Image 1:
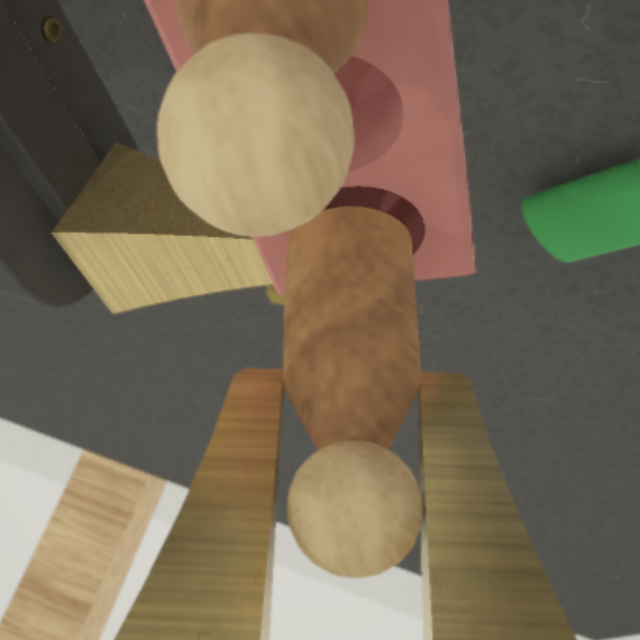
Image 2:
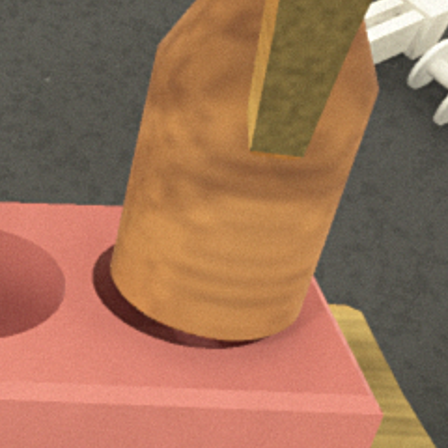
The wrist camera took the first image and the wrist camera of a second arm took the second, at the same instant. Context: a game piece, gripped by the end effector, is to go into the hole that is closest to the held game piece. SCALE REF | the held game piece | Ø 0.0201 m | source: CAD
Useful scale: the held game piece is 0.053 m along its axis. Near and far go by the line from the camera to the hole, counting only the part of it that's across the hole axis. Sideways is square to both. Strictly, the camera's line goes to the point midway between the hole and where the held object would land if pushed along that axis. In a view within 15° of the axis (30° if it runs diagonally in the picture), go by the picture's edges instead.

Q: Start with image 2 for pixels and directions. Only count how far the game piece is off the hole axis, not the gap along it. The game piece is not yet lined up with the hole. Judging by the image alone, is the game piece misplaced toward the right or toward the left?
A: Toward the right
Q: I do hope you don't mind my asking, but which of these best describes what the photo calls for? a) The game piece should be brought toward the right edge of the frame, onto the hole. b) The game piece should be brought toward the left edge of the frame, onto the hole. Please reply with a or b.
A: b
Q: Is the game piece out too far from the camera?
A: No
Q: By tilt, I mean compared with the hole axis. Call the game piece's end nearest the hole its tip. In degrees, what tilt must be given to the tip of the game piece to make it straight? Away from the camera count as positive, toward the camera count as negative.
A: +3°
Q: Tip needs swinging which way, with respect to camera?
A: Away from the camera.
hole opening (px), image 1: (358, 232)
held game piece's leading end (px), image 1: (348, 245)
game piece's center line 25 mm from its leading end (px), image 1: (351, 383)
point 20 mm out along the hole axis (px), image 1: (356, 337)
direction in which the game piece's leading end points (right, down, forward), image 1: [0.02, -0.86, 0.50]
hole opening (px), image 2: (188, 286)
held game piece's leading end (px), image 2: (203, 285)
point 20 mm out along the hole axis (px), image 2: (224, 124)
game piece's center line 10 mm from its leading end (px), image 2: (225, 205)
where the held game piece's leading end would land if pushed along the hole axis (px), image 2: (200, 296)
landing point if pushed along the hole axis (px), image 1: (348, 237)
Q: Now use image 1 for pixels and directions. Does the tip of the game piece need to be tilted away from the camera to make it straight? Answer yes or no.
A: yes
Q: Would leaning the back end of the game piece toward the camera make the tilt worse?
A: No
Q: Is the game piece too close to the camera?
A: No.
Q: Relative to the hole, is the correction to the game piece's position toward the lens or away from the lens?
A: Toward the lens
